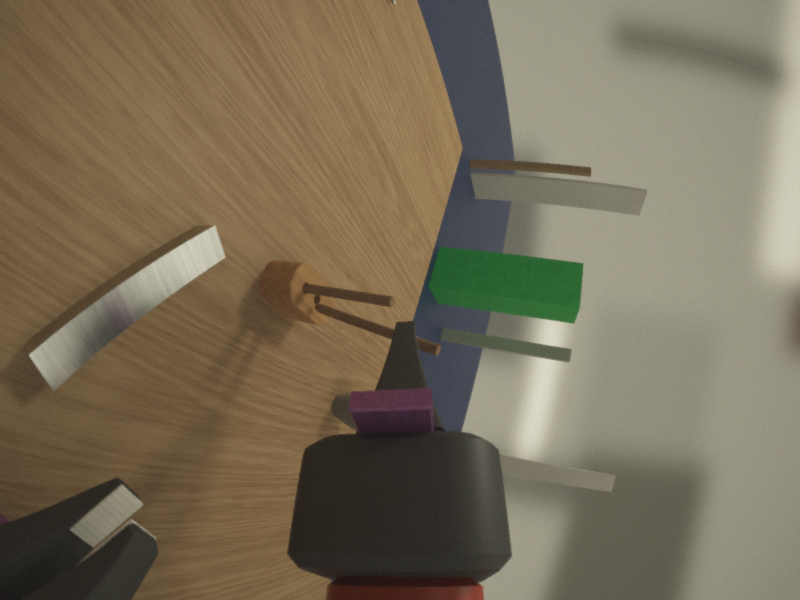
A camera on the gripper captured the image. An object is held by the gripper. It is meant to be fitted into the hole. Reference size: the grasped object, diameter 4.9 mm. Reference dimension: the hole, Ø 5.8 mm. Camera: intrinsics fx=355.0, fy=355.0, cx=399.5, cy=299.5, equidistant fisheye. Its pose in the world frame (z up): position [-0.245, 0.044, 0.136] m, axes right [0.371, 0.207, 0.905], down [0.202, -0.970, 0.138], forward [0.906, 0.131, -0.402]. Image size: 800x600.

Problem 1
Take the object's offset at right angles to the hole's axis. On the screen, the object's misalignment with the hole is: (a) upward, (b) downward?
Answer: (b) downward
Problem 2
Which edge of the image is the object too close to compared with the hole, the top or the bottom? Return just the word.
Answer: bottom
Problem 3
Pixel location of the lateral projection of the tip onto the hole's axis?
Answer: [320, 300]
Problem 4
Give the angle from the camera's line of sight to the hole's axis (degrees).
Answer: 53°
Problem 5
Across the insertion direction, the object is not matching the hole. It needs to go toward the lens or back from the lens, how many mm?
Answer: Back from the lens, 3 mm.
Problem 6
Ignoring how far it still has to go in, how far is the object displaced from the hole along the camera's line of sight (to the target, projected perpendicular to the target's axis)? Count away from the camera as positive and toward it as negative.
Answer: -3 mm
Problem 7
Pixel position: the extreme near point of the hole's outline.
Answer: [313, 298]
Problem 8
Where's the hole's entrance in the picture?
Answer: [317, 299]
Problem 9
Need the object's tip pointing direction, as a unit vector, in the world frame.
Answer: [0.02, 0.13, -0.99]
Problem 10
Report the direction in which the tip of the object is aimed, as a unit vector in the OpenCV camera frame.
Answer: [-0.86, -0.26, 0.43]
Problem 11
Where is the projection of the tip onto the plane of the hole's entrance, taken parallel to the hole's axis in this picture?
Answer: [312, 306]
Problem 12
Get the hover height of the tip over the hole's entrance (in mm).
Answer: 3 mm
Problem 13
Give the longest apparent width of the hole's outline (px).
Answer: 11 px
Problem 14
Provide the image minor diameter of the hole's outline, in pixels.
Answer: 7 px
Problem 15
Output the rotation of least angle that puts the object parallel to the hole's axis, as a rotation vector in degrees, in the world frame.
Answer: [-7, 1, 0]
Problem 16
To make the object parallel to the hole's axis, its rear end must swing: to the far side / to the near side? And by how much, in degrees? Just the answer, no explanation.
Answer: far side, 2°
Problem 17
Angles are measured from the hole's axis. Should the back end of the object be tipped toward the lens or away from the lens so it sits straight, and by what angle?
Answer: Away from the lens, 2°
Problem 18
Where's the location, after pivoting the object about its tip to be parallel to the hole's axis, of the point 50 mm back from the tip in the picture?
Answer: [404, 323]
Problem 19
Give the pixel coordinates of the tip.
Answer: [316, 307]
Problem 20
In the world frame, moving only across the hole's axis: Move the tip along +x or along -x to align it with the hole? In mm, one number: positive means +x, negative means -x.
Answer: 2
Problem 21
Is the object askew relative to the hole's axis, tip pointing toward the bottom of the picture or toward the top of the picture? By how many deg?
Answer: up, 7°
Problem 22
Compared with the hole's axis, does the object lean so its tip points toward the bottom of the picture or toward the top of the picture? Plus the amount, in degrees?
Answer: up, 7°
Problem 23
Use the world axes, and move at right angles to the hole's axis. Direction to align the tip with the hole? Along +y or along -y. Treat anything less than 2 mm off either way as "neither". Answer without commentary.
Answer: +y
